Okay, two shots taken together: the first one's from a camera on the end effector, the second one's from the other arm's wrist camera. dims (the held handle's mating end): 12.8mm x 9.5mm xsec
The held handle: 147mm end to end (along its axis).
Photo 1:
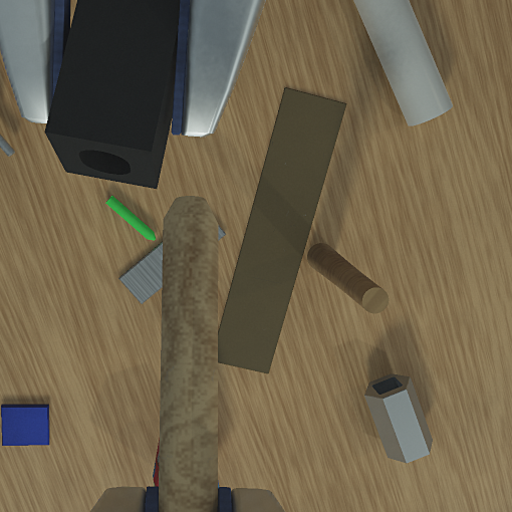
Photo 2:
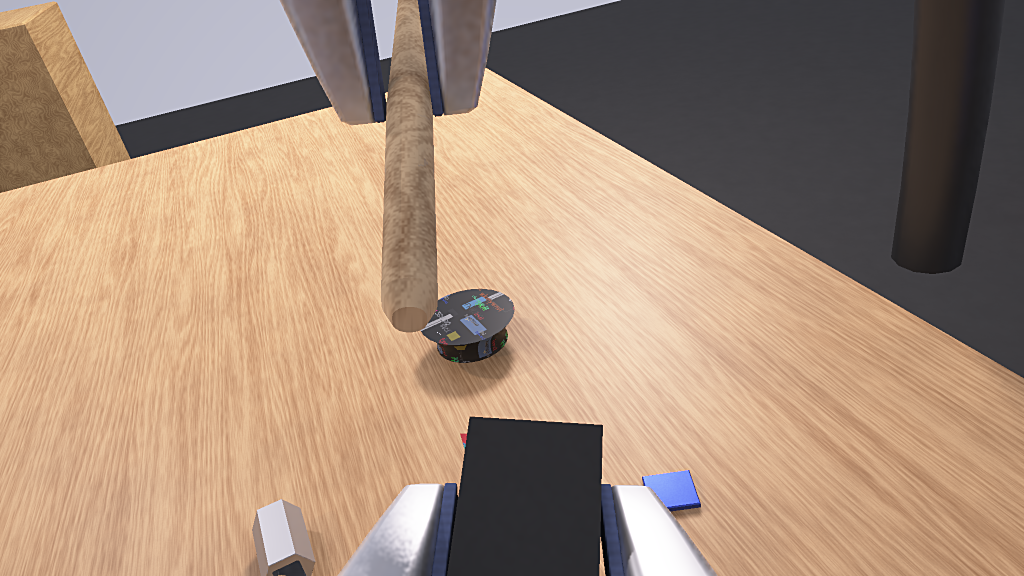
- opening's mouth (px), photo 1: (105, 162)
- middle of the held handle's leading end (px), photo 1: (191, 201)
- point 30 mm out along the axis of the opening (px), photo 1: (74, 294)
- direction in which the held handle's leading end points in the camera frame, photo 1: [0.01, -0.98, 0.19]
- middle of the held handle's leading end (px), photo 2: (409, 320)
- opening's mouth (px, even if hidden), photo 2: (538, 450)
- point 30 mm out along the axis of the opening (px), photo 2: (548, 311)
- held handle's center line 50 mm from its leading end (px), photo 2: (409, 120)
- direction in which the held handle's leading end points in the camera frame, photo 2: [0.09, 0.80, -0.59]
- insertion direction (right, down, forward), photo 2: [-0.10, 0.82, -0.57]
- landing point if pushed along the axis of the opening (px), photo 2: (396, 383)
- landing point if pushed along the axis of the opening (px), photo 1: (203, 141)
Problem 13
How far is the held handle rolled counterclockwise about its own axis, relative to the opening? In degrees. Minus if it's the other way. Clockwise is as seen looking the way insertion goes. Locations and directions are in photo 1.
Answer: 10.2
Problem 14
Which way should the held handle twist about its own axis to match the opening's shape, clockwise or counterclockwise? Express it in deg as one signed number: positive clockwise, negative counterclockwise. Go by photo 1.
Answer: 10.2
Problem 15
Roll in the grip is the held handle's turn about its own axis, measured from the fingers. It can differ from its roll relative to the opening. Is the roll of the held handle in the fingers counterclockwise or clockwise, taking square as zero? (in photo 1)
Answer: counterclockwise
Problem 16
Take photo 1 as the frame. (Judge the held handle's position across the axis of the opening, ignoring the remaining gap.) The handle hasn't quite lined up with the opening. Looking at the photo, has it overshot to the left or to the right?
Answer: It has overshot to the right.
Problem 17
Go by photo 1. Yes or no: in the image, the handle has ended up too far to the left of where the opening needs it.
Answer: No
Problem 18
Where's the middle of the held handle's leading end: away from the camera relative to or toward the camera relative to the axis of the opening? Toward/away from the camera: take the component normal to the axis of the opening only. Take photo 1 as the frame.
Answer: toward
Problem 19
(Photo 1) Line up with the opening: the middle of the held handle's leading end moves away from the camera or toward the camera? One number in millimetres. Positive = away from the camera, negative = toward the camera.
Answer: 26
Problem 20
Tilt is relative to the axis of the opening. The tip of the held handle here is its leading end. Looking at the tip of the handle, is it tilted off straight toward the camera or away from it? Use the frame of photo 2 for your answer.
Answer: Toward
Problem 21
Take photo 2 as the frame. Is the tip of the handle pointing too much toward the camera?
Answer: Yes
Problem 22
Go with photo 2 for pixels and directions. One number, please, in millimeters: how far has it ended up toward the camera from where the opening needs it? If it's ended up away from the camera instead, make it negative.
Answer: +20 mm
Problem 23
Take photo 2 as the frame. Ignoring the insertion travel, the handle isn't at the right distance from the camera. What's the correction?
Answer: Move it farther from the camera.
